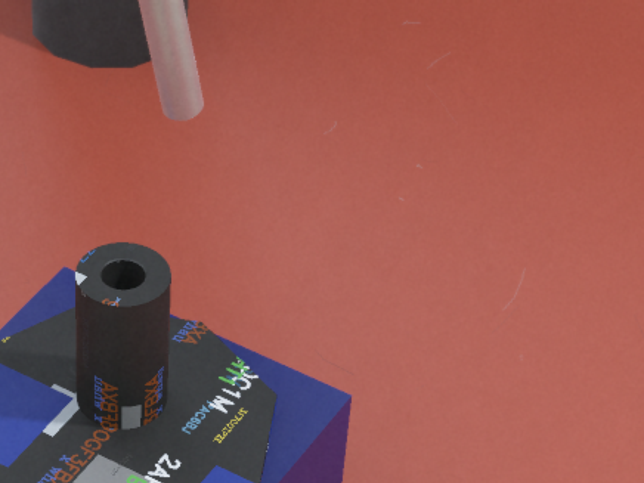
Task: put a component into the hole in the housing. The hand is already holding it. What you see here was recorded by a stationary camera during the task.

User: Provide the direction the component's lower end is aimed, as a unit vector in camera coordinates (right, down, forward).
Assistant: [0.16, 0.61, 0.78]
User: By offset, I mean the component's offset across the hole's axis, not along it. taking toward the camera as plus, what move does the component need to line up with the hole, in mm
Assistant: +3.7 mm
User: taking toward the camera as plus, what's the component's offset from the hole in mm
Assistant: -3.7 mm
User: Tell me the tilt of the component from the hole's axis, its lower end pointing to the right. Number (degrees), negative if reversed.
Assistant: 11
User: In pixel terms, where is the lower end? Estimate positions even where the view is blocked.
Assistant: [183, 109]
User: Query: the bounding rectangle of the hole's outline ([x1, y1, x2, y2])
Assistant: [101, 259, 145, 288]
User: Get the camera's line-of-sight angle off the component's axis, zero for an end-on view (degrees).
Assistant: 49
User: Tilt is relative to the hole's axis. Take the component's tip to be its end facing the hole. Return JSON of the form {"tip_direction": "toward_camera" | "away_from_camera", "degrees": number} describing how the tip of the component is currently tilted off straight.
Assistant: {"tip_direction": "away_from_camera", "degrees": 4}
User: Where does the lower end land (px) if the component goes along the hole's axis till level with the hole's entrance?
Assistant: [178, 266]
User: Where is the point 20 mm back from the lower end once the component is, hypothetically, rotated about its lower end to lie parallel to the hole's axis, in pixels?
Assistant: [185, 47]
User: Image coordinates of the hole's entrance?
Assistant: [123, 273]
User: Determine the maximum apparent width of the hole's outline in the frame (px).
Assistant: 44
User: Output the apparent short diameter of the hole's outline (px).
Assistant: 30
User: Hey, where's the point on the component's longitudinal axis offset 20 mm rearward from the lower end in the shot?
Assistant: [171, 51]
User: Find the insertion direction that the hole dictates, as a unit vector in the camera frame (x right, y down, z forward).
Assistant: [-0.03, 0.66, 0.75]
